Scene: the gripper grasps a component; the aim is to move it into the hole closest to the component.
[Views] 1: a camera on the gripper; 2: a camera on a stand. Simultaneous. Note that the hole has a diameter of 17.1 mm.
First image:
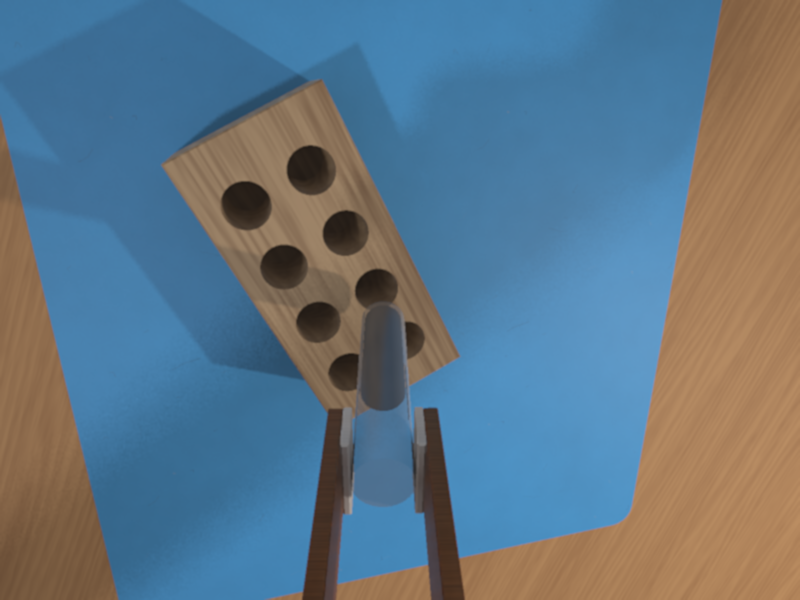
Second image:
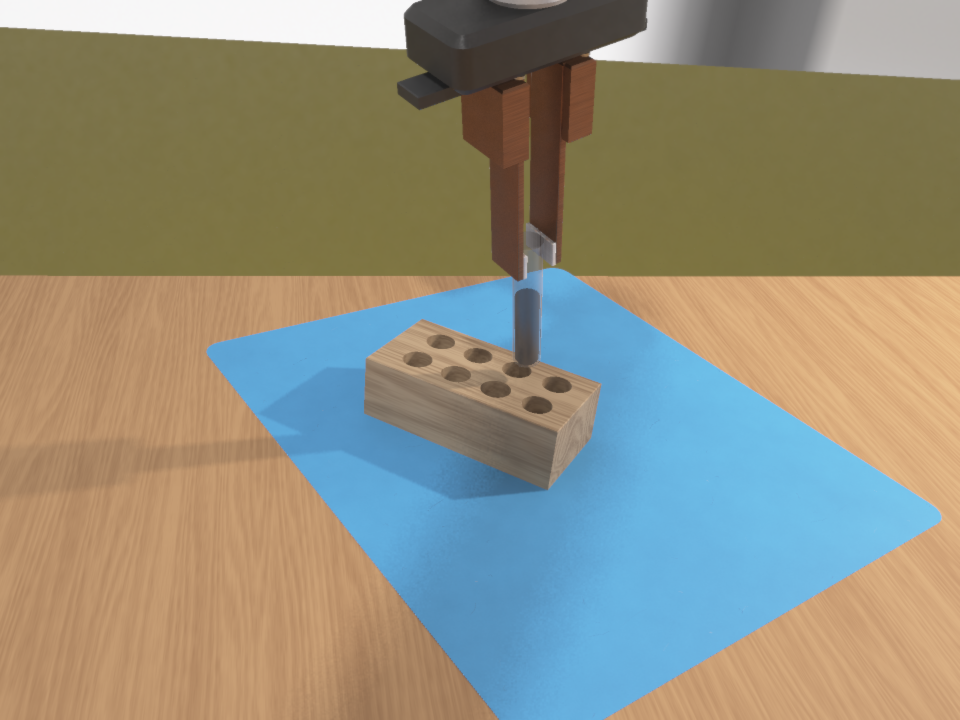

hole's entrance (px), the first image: [376, 289]
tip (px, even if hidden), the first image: [383, 318]
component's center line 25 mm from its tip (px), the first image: [383, 355]
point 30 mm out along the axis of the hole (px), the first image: [395, 318]
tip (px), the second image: [526, 359]
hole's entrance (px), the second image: [516, 369]
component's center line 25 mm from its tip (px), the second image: [527, 325]
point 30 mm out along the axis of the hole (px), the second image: [522, 324]
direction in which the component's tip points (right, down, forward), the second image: [0.02, 0.72, 0.69]
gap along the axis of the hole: 11.4 mm
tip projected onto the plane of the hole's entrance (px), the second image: [524, 376]
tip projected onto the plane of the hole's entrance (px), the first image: [376, 308]

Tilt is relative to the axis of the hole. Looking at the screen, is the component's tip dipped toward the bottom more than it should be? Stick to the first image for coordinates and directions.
No

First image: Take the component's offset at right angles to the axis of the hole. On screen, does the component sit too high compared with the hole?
No

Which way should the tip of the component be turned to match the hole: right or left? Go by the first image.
Left

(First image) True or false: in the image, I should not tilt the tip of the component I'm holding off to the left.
False

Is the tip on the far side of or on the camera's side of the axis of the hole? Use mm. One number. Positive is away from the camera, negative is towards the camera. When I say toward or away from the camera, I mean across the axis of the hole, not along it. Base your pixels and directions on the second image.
-5.8
